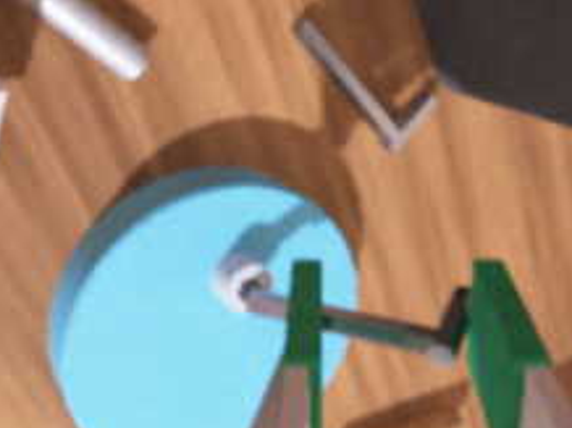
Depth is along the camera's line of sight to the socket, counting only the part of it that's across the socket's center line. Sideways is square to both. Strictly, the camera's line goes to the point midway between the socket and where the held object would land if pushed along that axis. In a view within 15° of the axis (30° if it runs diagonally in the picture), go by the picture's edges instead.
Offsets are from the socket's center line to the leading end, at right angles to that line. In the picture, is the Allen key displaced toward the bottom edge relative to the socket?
Yes
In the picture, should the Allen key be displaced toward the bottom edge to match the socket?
No
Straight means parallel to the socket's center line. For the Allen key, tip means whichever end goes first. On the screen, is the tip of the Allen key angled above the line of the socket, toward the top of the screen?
No
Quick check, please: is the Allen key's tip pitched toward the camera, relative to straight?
Yes
